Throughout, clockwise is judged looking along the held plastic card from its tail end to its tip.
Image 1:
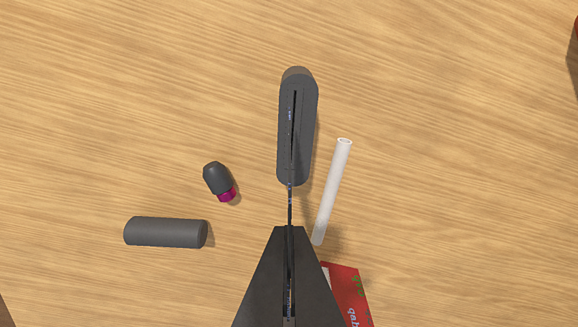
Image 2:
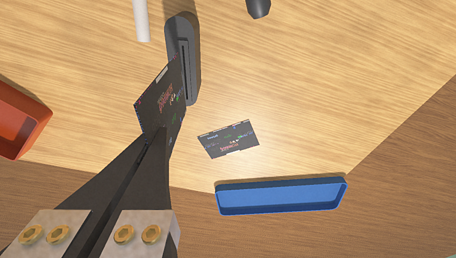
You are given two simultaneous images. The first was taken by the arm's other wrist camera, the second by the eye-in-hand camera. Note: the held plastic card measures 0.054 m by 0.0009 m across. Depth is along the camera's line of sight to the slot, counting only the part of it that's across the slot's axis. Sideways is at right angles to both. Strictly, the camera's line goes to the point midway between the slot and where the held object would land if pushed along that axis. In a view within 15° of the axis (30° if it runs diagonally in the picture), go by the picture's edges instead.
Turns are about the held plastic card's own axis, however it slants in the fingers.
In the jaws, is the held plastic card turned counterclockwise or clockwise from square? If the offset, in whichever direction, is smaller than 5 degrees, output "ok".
ok

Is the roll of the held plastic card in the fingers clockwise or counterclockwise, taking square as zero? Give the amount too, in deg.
0.5 degrees clockwise

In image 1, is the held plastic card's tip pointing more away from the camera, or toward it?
Away
